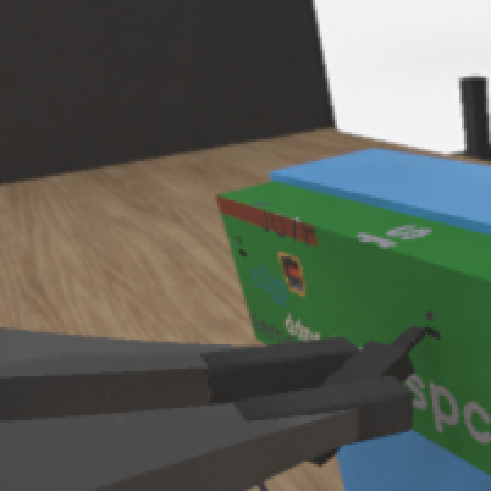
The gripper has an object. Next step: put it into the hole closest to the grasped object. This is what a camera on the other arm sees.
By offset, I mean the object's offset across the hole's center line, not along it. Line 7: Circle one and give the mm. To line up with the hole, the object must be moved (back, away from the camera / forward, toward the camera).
Forward, toward the camera, 3 mm
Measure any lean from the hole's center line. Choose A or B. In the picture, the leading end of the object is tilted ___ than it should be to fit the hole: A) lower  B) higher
B
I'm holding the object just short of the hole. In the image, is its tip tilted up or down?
Up
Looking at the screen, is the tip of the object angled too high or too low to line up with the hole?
Too high
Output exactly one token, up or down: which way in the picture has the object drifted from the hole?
up
